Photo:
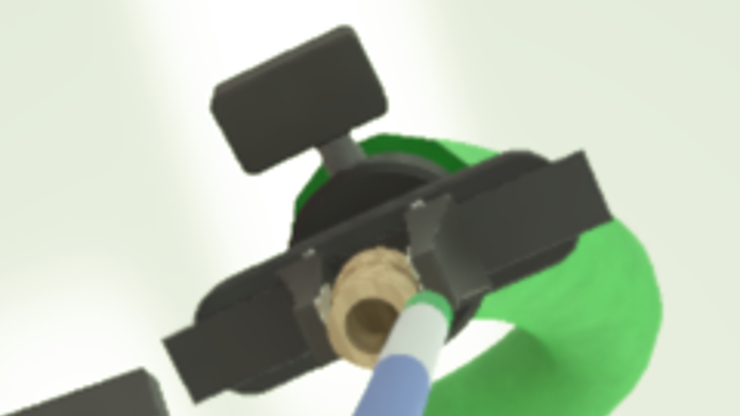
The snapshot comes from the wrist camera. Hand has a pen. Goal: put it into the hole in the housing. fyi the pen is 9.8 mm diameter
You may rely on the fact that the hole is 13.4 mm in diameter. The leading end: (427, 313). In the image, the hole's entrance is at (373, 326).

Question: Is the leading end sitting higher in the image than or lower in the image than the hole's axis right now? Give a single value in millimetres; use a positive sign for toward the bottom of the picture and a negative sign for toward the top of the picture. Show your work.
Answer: Leading end at (427, 313), hole at (373, 326)
Gap along the axis ≈ 30.2 mm
Pushed straight in, it lands at (427, 291)
Its miss has a component of 35.5 px toward the top of the picture
Scale that way ≈ 4.33 px/mm
Offset = 35.5 / 4.33 = 8.2 mm
Answer: -8.2
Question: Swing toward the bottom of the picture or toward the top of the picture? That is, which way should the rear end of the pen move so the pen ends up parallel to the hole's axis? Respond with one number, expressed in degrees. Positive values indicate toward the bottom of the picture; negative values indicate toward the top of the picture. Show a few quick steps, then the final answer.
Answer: Leading end at (427, 313)
50 mm back along its center line: (402, 378)
If it were straight, that would be at (427, 365)
The difference has a component of 13.4 px toward the bottom of the picture
At about 5.92 px/mm, that's 13.4 / 5.92 = 2.3 mm
Its rear end leans asin(2.3 / 50) = 3° that way, so its leading end points toward the top of the picture
Answer: -3
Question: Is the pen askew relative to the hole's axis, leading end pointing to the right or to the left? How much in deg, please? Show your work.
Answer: Leading end at (427, 313)
50 mm back along its center line: (402, 378)
If it were straight, that would be at (427, 365)
The difference has a component of 25.0 px to the left
At about 6.09 px/mm, that's 25.0 / 6.09 = 4.1 mm
Its rear end leans asin(4.1 / 50) = 5° that way, so its leading end points to the right
Answer: 5° right
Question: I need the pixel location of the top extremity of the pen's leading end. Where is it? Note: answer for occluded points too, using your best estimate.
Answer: (428, 295)
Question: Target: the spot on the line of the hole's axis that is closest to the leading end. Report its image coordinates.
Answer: (366, 352)
